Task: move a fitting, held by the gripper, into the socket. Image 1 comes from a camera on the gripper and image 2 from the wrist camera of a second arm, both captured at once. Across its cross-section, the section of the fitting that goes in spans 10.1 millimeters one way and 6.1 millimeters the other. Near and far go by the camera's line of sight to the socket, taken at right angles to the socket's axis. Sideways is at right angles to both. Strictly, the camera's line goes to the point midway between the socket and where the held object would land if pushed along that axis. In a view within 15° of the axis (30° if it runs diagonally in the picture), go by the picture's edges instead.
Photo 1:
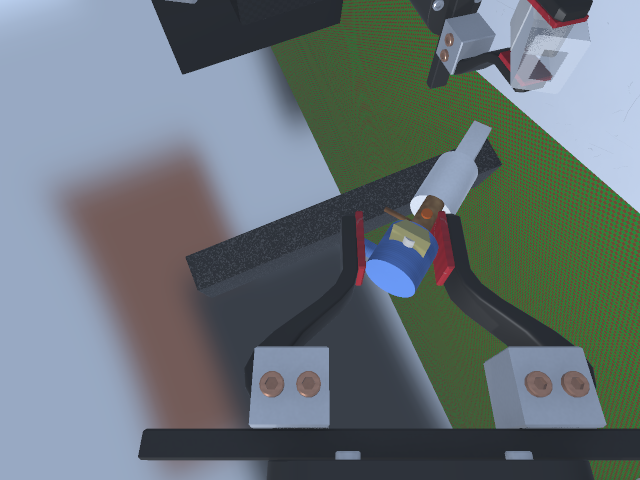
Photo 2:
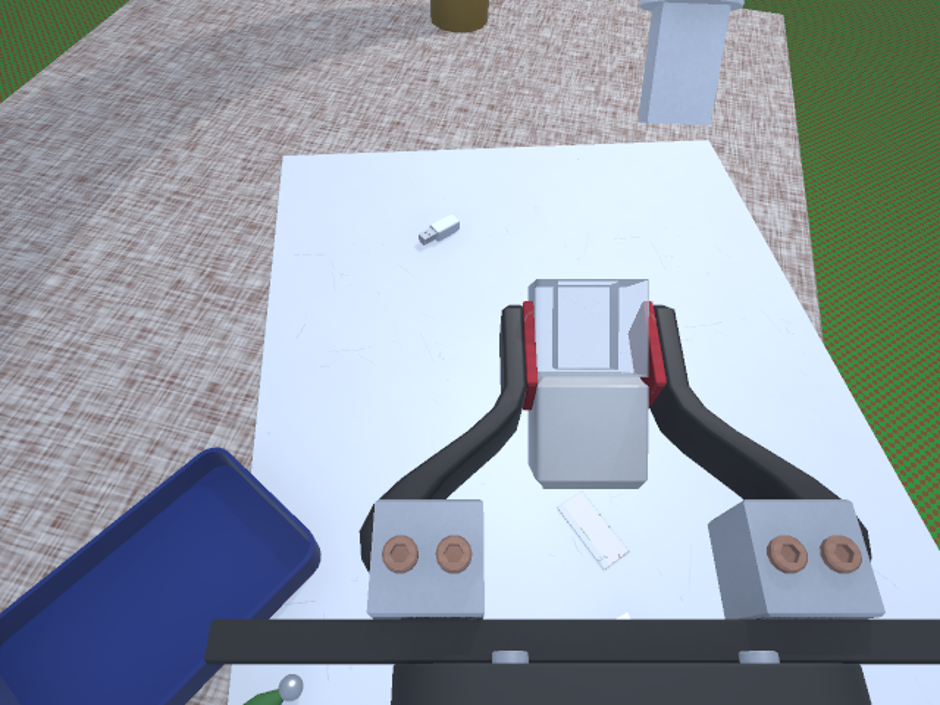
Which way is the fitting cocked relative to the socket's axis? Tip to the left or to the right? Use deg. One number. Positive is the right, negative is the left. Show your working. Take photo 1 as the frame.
Tip at (478, 134)
50 mm back along its center line: (408, 247)
If it were straight, that would be at (472, 267)
The difference has a component of 62.1 px to the left
At about 3.62 px/mm, that's 62.1 / 3.62 = 17.2 mm
Its back end leans asin(17.2 / 50) = 20° that way, so its tip points to the right
=> 20
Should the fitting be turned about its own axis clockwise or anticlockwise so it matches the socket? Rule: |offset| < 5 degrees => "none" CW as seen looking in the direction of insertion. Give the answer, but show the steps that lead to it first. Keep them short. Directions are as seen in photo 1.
Across its tip, its midline runs from (470, 130) to (486, 137)
Matched to the socket, that would run from (470, 130) to (486, 137)
So it's rolled about 0°
=> none
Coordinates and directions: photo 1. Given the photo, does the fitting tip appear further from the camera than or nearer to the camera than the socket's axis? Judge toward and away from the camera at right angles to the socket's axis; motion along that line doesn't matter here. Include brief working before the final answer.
Photo 1: tip at (478, 134), socket at (547, 66)
Photo 2: tip at (672, 123), socket at (584, 283)
Let g be the gap along the axis, d the offset away from photo 1's camera, and s the offset to the right in photo 1
s ≈ -21.2 mm
In photo 1 it looks 16.0 mm out along the axis: 0.63 g + 0.77 d + 0.08 s = 16.0
In photo 2 it looks 25.8 mm out along the axis: 1.0 g - 0.05 d - 0.08 s = 25.8
Solving: g = 24.3 mm, d = 3.1 mm
=> further
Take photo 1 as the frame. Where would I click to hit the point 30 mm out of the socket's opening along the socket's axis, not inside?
(552, 132)
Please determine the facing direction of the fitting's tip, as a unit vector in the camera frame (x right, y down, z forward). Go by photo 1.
[0.55, -0.75, 0.36]
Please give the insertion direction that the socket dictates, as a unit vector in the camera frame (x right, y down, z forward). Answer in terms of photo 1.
[0.21, -0.86, 0.46]
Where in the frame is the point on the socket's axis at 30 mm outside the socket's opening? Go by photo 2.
(585, 129)
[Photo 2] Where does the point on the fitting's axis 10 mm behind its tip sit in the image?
(683, 56)
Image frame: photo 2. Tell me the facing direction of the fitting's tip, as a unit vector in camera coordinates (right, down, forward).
[-0.03, 0.93, 0.37]
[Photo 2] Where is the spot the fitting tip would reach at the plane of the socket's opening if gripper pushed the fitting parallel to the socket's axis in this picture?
(671, 272)
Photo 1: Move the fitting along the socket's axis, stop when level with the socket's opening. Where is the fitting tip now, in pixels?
(480, 84)
